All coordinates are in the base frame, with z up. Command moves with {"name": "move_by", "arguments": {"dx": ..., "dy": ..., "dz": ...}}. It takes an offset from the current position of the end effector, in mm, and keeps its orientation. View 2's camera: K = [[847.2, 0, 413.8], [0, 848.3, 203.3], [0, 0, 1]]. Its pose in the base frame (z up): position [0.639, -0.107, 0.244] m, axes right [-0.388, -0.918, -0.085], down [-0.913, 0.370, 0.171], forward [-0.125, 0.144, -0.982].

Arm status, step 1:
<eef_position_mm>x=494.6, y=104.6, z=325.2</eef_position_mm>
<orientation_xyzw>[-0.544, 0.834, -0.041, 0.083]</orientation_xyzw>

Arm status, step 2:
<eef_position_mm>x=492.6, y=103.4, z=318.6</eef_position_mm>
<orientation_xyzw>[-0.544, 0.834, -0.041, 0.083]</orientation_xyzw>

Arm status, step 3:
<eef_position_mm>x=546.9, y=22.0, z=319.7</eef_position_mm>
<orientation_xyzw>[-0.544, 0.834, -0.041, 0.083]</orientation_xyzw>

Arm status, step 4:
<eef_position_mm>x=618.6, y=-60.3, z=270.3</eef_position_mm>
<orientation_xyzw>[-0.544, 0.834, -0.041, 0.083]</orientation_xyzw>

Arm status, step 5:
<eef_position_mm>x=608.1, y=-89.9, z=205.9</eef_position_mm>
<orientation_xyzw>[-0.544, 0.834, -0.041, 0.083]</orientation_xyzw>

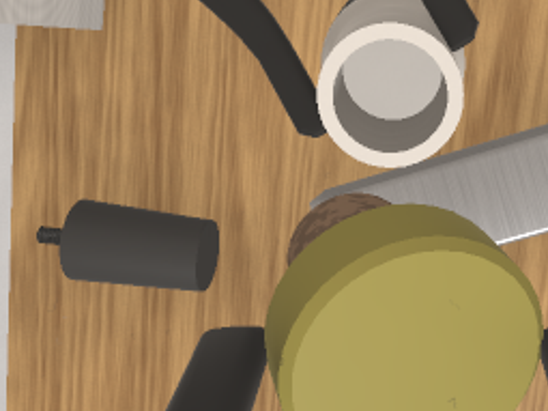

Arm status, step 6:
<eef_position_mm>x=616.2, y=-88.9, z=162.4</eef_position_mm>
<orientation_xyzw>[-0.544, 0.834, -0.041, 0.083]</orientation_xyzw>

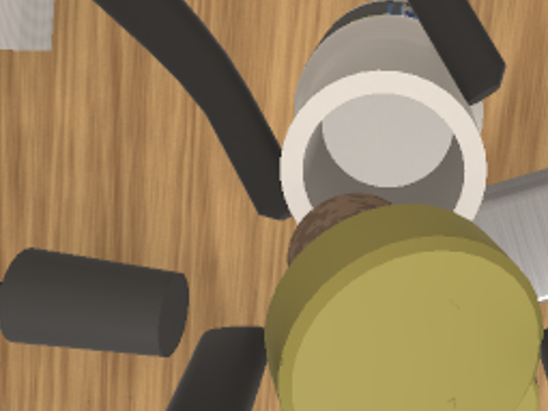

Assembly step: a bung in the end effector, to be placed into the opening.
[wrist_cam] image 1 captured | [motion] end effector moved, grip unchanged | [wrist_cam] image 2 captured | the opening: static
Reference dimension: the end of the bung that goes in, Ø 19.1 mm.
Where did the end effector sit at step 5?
x=608.1, y=-89.9, z=205.9
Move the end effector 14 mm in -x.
{"name": "move_by", "arguments": {"dx": -14.0, "dy": 0.0, "dz": 0.0}}
